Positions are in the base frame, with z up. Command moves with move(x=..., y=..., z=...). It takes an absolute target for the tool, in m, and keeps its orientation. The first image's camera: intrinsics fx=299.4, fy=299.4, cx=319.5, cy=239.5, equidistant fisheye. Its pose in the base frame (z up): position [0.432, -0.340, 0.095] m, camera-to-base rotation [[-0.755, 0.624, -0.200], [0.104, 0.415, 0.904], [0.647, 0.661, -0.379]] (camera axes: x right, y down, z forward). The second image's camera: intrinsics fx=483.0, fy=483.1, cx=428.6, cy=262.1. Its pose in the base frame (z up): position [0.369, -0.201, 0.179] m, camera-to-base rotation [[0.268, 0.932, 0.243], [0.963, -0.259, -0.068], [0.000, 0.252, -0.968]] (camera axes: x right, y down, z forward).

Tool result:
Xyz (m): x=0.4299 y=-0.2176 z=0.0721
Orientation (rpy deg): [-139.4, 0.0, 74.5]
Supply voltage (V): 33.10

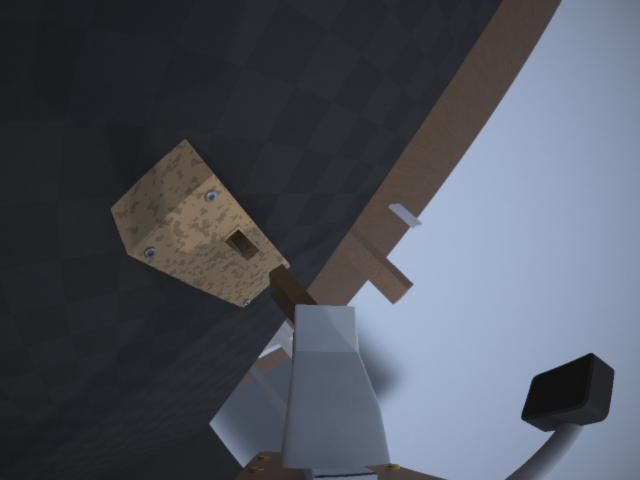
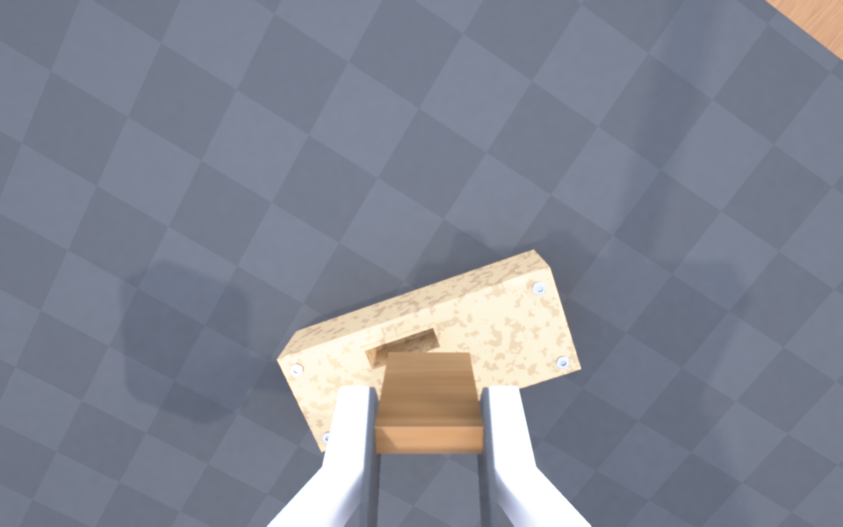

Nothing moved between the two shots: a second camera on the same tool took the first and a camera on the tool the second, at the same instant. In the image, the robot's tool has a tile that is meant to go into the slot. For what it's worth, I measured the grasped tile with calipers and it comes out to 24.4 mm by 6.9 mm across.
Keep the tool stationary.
move(x=0.4299, y=-0.2176, z=0.0721)
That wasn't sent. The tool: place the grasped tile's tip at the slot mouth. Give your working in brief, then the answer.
Now at x=0.4299 y=-0.2176 z=0.0721
Move by x=0.0015 y=-0.0099 z=-0.0184
x: 0.4299 + 0.0015 = 0.4314
y: -0.2176 - 0.0099 = -0.2275
z: 0.0721 - 0.0184 = 0.0537
=> move(x=0.4314, y=-0.2275, z=0.0537)
